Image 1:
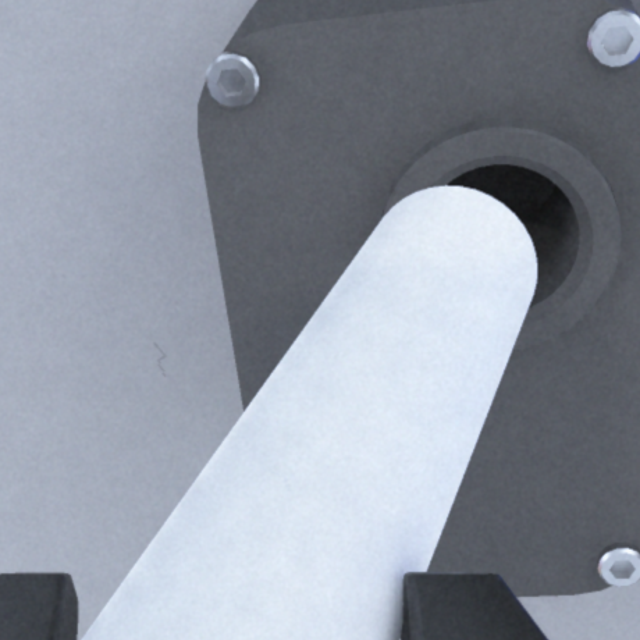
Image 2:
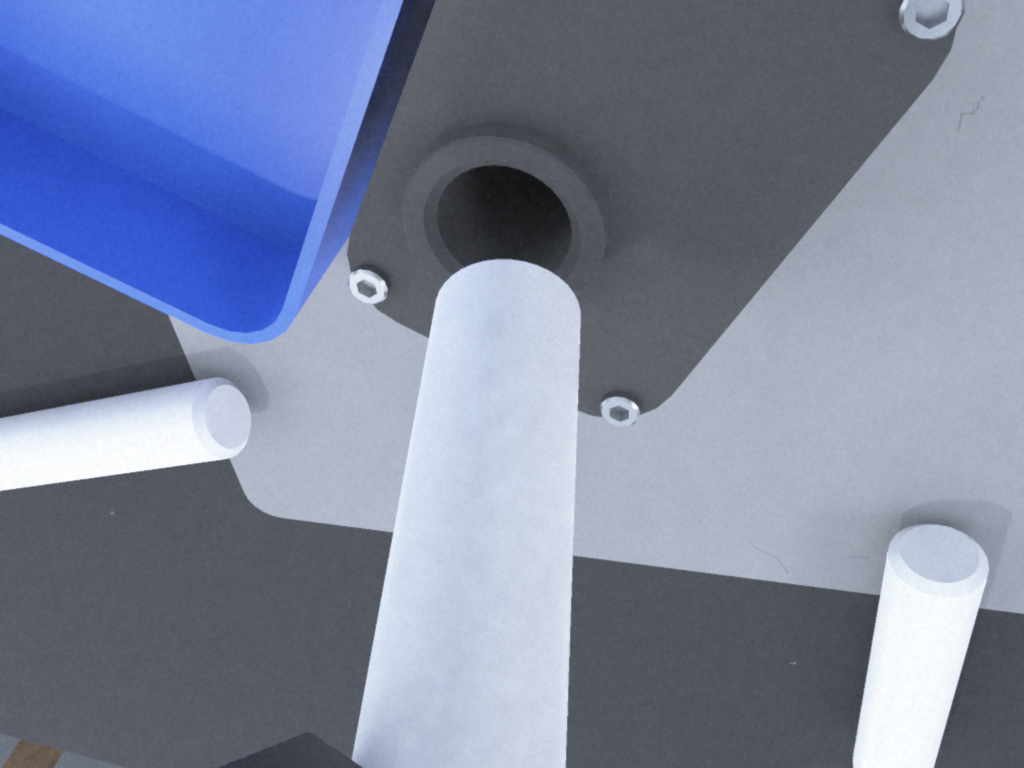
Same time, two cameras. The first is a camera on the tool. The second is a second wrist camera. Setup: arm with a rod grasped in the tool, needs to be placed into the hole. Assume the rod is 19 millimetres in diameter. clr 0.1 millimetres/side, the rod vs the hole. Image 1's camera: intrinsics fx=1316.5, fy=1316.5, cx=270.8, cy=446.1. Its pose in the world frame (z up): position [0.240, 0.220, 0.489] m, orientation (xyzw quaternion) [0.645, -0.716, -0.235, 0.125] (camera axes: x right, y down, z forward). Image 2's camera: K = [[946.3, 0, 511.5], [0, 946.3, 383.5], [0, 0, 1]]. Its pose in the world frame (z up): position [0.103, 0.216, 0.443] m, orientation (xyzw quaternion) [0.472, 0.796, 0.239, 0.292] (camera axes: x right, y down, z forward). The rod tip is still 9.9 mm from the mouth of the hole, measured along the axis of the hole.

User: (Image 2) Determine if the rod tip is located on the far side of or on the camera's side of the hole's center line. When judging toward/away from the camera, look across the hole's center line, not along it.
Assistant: Far side

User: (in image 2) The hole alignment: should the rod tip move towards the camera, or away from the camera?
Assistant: Towards

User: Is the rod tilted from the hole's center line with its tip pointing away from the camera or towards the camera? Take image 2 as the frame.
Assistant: Towards

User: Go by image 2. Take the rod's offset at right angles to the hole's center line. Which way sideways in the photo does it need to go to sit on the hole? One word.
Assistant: left

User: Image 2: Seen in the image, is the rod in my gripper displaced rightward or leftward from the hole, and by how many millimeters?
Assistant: Rightward, 4.8 mm

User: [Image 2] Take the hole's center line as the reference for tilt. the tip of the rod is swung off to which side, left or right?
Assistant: left

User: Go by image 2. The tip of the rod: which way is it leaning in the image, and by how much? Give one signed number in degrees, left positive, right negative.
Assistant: 10.9°

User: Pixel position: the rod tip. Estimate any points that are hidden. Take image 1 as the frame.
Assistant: (455, 261)

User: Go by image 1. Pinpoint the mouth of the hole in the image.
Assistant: (498, 246)

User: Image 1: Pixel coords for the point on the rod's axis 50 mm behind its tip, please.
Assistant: (334, 484)

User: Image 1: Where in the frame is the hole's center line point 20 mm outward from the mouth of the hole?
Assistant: (502, 314)

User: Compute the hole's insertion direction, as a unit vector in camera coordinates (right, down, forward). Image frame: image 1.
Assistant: [0.12, -0.50, 0.86]

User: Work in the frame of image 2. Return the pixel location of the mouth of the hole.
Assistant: (500, 233)

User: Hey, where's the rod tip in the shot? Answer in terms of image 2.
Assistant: (508, 304)

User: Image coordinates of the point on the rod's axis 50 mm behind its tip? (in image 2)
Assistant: (470, 659)

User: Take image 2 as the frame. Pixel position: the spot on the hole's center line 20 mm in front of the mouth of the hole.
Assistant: (460, 322)

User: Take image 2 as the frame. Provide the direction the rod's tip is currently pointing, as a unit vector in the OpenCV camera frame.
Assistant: [0.07, -0.74, 0.67]

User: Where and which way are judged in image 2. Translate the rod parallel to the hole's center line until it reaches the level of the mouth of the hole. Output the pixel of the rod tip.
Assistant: (526, 262)

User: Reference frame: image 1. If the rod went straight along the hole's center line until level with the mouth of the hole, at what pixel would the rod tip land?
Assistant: (455, 230)
